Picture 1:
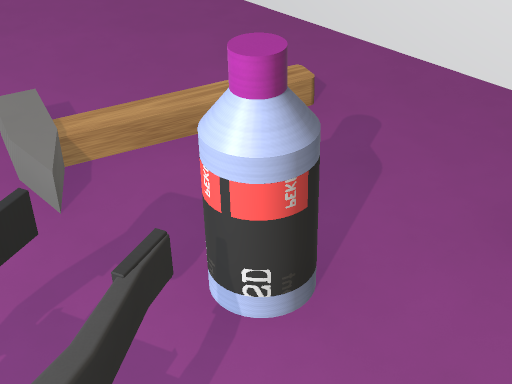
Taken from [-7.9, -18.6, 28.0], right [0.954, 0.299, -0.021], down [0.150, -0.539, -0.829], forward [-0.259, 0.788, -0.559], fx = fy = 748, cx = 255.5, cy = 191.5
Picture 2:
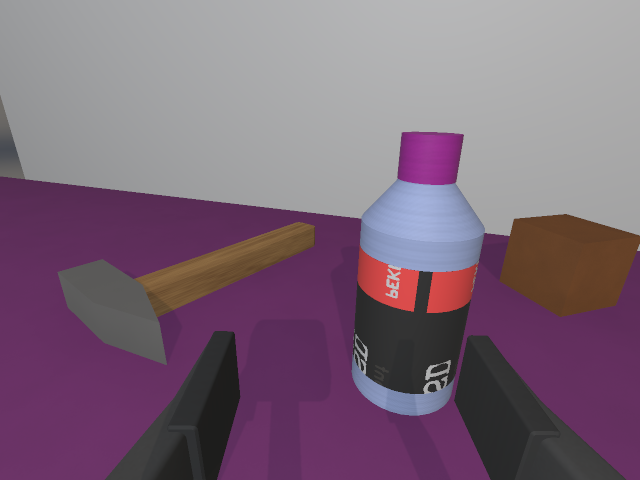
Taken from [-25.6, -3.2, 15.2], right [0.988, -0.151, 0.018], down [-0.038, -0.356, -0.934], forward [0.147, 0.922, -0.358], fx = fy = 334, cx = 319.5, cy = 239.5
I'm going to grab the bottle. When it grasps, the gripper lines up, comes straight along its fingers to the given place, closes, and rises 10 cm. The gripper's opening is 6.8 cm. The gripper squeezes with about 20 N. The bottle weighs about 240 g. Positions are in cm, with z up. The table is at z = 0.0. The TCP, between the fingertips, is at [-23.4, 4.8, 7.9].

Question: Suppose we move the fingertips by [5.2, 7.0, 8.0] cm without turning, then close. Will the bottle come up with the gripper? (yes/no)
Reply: no

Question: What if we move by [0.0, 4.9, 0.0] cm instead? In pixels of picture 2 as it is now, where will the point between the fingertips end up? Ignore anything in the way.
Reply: [323, 289]

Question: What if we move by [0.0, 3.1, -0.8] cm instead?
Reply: [330, 329]

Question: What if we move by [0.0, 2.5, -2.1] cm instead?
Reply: [331, 364]

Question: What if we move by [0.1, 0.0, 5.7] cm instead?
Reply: [364, 183]

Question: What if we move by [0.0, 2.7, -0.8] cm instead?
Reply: [332, 335]

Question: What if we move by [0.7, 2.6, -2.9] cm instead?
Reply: [346, 377]

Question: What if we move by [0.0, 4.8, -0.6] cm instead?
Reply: [323, 301]

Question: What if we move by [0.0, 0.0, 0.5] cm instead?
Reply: [349, 352]
